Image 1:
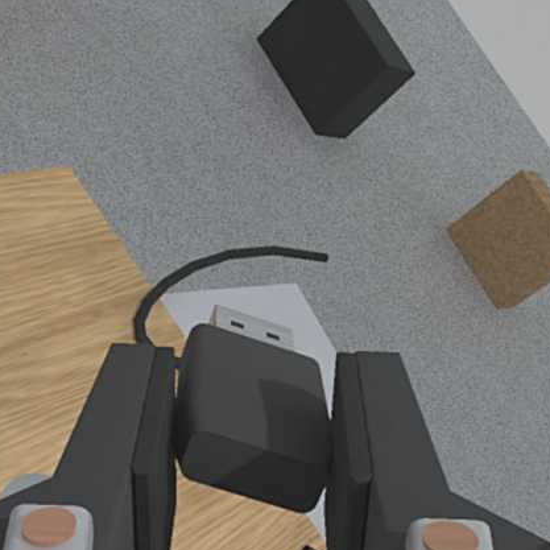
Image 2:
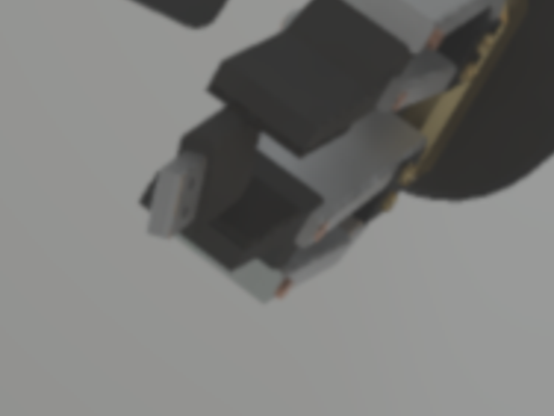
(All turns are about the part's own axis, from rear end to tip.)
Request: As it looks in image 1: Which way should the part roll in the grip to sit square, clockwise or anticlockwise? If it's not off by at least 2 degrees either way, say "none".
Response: anticlockwise

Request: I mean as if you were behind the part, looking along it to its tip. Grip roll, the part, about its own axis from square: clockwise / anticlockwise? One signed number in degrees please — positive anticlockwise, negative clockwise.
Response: -18

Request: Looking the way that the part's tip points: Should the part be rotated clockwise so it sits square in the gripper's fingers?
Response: no

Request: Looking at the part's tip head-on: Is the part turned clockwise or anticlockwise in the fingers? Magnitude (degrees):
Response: anticlockwise, 18 degrees
